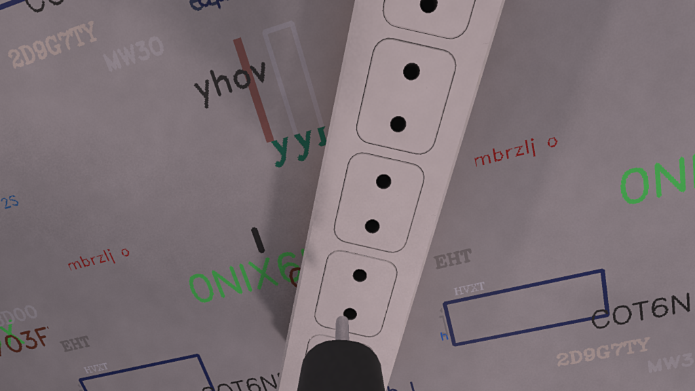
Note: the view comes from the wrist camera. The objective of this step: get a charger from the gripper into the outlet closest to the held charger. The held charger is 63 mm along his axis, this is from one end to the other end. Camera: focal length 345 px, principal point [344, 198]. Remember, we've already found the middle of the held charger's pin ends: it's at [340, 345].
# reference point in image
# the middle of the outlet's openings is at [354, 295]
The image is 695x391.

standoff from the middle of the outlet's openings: 29.1 mm
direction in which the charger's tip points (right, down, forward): [0.00, -0.18, 0.98]
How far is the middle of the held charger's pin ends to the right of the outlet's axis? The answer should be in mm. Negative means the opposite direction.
-3.8
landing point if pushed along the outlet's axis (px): [345, 301]
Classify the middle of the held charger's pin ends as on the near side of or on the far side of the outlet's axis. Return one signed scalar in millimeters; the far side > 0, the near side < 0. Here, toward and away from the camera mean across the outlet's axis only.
3.3
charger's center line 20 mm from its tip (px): [340, 386]
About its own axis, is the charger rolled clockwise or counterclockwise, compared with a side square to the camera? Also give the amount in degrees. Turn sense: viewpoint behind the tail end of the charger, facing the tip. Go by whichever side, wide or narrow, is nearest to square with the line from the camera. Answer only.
clockwise, 3 degrees
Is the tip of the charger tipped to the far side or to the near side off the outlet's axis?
far side
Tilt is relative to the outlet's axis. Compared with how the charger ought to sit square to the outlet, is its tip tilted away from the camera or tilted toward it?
Away from the camera
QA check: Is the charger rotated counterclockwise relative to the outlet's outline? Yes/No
Yes
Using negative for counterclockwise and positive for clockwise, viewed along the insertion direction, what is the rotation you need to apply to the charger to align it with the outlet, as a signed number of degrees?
+9°
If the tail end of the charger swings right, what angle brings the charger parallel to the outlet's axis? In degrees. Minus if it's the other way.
-3
